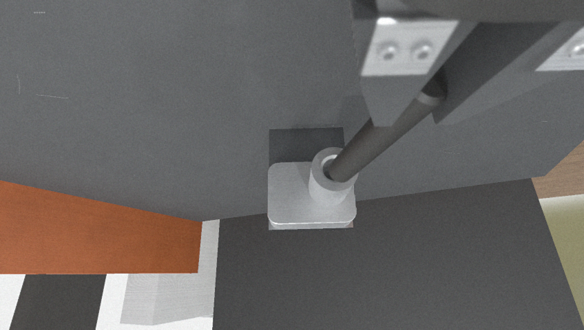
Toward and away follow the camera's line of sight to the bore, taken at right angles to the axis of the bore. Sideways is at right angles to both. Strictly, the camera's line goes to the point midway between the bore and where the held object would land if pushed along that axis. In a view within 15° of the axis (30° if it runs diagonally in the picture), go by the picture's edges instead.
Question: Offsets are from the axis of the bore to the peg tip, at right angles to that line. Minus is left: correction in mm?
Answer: -4 mm
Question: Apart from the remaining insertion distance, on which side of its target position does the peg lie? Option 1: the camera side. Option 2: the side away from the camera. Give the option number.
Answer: 1
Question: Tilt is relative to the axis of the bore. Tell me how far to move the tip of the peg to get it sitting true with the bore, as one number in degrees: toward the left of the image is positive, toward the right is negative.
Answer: -11°
